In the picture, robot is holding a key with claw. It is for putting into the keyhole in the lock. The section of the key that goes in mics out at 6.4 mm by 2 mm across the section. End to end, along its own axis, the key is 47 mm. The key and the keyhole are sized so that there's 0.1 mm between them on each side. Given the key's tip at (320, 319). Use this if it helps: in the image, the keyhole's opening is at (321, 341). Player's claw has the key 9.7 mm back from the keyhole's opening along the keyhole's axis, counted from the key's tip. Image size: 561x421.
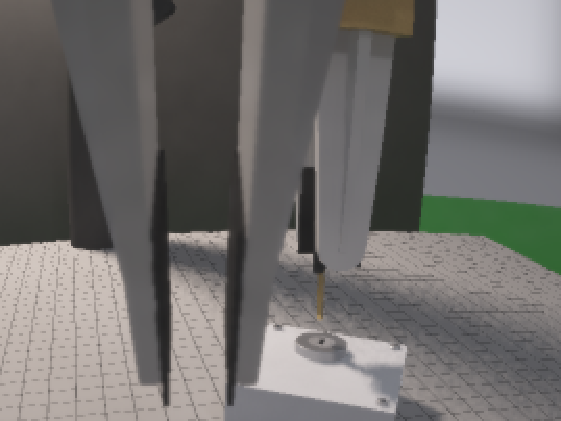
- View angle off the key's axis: 70 deg
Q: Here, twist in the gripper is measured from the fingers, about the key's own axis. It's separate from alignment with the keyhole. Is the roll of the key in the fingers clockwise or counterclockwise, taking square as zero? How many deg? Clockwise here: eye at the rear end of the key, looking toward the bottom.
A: Hard to tell from this view: somewhere between 76 deg clockwise and 8 deg clockwise. A closer look or another angle would help.
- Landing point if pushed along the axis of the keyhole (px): (318, 338)
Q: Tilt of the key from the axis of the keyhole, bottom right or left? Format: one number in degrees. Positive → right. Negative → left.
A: +3
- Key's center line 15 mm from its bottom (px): (321, 287)
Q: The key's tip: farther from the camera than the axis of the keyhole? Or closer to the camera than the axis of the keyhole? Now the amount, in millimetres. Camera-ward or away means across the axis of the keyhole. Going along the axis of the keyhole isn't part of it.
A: Can't tell exactly from this view: somewhere between 0.0 mm and 11.0 mm farther. A closer look or another angle would help.
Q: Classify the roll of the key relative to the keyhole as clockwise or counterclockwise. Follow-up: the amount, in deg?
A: Can't tell exactly from this view: probably between 20 deg clockwise and 48 deg counterclockwise. I'd look again from closer, or from another side.
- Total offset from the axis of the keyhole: 3.3 mm
